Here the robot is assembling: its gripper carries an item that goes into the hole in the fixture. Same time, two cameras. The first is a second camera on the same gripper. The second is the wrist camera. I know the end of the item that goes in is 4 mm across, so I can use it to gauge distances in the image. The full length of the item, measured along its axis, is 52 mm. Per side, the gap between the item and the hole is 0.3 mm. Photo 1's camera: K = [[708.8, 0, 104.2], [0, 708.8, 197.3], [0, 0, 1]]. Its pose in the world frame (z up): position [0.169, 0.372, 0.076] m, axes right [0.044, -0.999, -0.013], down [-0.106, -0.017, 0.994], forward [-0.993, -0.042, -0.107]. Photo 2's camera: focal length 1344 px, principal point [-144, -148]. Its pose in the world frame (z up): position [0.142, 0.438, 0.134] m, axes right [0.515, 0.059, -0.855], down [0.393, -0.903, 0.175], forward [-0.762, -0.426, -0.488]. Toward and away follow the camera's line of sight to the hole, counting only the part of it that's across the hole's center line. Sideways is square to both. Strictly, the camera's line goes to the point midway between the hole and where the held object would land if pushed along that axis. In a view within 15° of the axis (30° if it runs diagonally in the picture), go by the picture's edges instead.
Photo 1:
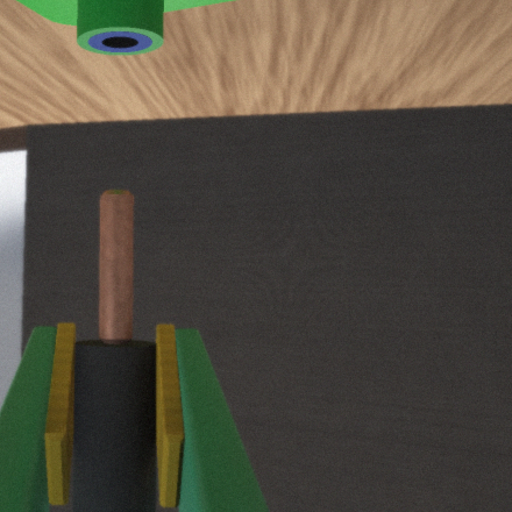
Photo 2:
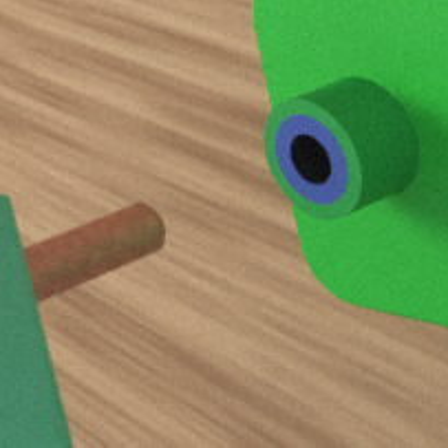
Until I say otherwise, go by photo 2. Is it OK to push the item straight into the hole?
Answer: Yes. It's lined up and straight, so guide it straight in.
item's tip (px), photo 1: [117, 191]
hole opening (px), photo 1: [120, 42]
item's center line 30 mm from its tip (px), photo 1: [114, 448]
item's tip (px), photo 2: [152, 224]
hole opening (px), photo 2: [310, 159]
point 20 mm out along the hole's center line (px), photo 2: [137, 230]
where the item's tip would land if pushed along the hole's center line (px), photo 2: [312, 158]
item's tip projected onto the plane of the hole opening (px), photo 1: [118, 41]
